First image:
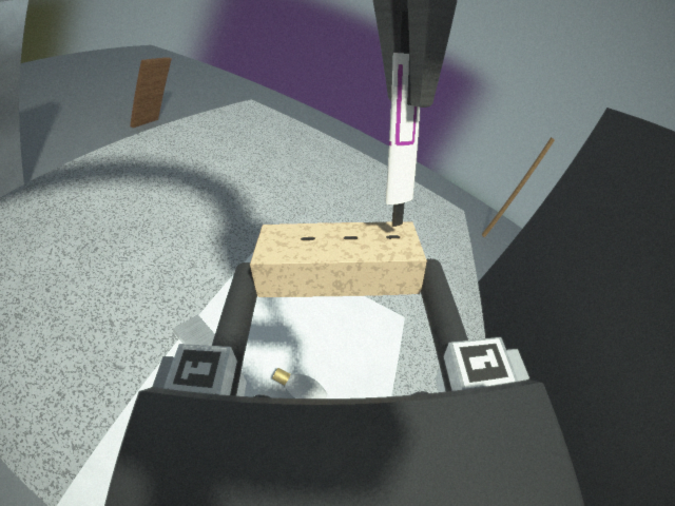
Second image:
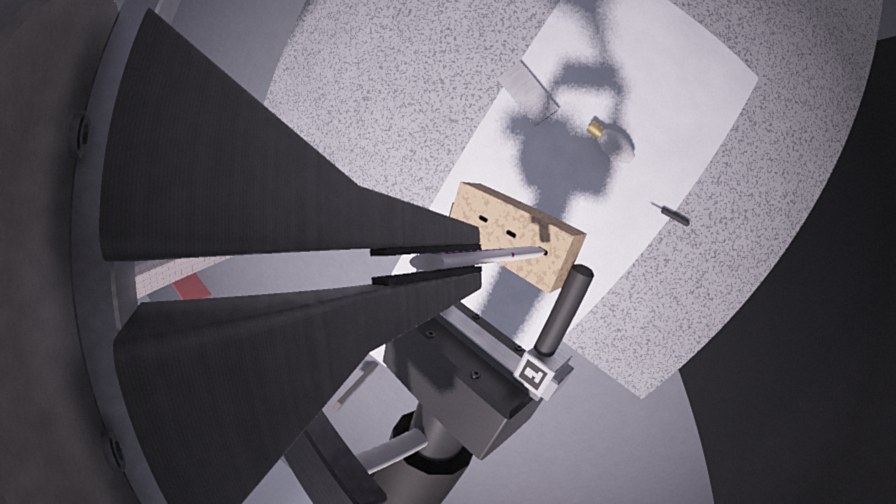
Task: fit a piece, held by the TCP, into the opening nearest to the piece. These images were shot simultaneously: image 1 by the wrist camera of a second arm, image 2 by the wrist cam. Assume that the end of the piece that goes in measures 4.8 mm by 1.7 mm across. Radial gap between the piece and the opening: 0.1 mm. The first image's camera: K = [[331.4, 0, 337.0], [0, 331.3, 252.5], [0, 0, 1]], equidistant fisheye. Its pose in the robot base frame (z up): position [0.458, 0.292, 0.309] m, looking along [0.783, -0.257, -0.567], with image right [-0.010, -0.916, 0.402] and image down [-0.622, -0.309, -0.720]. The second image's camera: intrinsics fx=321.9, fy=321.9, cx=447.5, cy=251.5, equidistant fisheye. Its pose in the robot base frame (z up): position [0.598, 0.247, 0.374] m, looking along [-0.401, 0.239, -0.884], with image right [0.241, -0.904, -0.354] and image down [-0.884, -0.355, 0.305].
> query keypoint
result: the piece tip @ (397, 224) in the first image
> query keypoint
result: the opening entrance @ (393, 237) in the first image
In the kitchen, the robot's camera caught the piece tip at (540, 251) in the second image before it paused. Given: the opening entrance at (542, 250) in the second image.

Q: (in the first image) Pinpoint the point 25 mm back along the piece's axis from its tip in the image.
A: (402, 160)

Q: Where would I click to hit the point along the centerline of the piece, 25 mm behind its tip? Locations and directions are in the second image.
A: (507, 254)

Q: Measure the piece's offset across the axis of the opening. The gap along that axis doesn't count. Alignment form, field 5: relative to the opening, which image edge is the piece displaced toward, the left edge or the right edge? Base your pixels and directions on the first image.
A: Right edge

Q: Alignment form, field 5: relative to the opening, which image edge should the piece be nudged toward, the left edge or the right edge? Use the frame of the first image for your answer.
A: Left edge

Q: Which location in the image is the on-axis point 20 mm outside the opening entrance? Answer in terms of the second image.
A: (515, 256)

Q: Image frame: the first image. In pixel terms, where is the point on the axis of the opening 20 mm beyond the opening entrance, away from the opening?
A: (397, 189)

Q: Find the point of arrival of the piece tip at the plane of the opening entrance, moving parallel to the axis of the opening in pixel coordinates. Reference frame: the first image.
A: (396, 235)

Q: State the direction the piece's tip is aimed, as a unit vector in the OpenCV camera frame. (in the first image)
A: [0.00, 0.84, 0.54]

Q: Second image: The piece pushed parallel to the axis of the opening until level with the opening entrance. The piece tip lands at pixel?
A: (545, 249)

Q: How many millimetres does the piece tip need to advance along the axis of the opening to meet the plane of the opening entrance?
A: 4.7 mm

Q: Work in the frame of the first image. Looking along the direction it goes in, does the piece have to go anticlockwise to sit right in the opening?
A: No

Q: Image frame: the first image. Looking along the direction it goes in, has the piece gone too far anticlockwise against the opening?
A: Yes

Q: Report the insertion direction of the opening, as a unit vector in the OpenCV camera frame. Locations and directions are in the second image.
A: [0.69, -0.10, 0.72]

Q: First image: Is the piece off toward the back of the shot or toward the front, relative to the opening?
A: Toward the back

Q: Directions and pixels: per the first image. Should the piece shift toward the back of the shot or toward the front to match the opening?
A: Toward the front

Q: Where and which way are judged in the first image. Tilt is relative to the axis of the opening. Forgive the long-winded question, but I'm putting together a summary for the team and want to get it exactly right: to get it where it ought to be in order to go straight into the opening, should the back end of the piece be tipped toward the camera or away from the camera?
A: Toward

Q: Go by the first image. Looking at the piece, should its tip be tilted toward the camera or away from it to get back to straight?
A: away

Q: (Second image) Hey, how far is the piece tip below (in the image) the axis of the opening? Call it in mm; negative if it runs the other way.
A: -0.1
